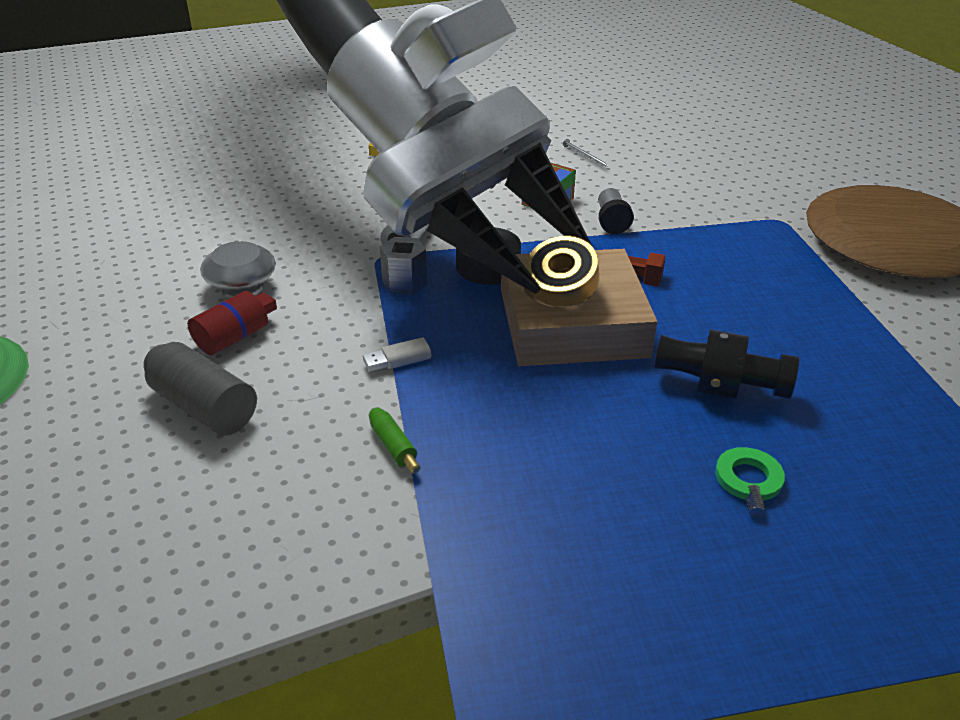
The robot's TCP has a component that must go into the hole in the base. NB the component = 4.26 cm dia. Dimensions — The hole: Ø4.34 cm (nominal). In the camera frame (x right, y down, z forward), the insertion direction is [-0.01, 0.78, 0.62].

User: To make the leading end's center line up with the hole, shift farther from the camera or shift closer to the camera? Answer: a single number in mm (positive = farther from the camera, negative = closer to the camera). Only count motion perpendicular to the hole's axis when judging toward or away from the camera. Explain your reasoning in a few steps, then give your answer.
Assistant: Leading end at (563,278), hole at (558,287)
Gap along the axis ≈ 13.3 mm
Pushed straight in, it lands at (562,296)
Its miss has a component of 9.6 px closer to the camera
Scale that way ≈ 0.91 px/mm
Offset = 9.6 / 0.91 = 10.5 mm
Answer: +10.5

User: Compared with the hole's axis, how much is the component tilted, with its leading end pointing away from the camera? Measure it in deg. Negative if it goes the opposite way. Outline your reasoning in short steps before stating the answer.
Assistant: If it were straight, the component would be seen about 57° from end-on
It's seen about 40° from end-on
Its rear end leans 57 - 40 = 17° closer to the camera, so its leading end points farther from the camera
Answer: +17

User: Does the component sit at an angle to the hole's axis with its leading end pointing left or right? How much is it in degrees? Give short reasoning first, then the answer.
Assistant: Leading end at (563,278)
10 mm back along its center line: (562,267)
If it were straight, that would be at (565,264)
The difference has a component of 2.5 px left
At about 1.7 px/mm, that's 2.5 / 1.7 = 1.5 mm
Its rear end leans asin(1.5 / 10) = 9° that way, so its leading end points right
Answer: 9° right

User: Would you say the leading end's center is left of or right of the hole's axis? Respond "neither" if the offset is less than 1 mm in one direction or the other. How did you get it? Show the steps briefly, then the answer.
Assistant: Leading end at (563,278), hole at (558,287)
Gap along the axis ≈ 13.3 mm
Pushed straight in, it lands at (562,296)
Its miss has a component of 4.7 px right
Scale that way ≈ 1.63 px/mm
Offset = 4.7 / 1.63 = 2.9 mm
Answer: right
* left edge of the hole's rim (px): (523,284)
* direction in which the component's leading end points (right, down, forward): [0.17, 0.56, 0.81]
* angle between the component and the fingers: 69°
